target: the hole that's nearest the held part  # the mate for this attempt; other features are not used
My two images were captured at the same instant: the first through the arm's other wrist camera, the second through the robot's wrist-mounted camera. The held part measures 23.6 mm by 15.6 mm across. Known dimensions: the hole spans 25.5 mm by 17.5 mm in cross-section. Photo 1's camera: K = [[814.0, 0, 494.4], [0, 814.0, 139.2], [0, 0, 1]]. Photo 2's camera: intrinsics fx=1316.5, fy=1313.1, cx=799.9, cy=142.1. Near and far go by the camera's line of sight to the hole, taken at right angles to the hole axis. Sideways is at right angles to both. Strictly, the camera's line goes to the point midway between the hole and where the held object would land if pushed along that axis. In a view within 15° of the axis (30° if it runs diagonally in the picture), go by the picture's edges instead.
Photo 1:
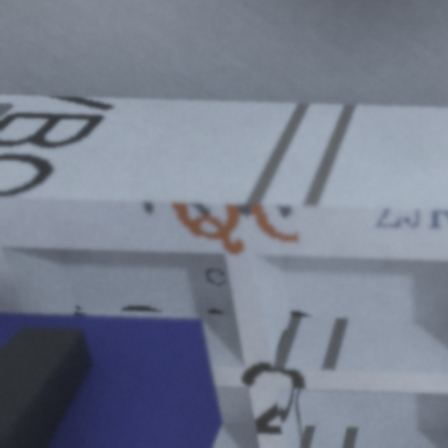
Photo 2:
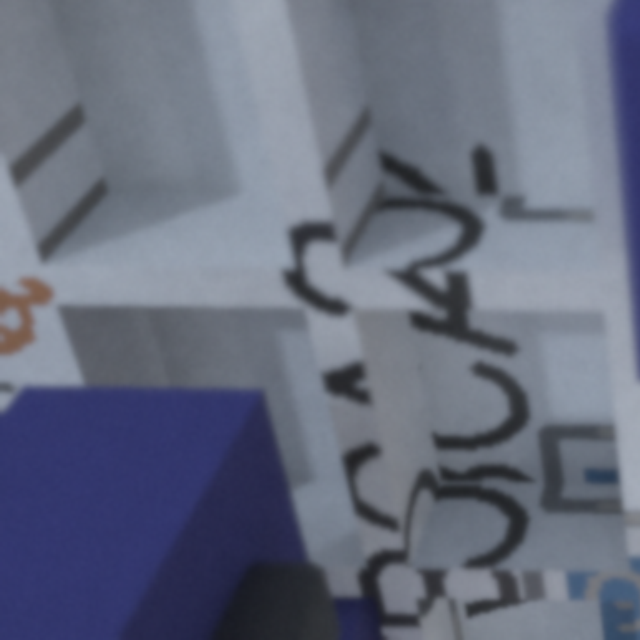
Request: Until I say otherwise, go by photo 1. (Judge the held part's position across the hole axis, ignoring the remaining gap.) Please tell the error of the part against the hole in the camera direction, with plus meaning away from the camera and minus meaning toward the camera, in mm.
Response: +0.6 mm
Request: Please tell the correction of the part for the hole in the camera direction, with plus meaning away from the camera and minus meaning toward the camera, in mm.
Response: -0.6 mm
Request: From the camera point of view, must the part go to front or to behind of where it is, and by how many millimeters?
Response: To front, 0.6 mm
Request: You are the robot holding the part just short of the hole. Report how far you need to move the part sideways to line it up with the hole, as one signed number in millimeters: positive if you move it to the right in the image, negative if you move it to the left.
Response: -1.4 mm
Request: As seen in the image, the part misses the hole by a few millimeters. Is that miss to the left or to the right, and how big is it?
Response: To the right, 1.4 mm
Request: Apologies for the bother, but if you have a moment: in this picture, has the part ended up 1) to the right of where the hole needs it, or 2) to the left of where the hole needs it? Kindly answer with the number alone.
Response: 1
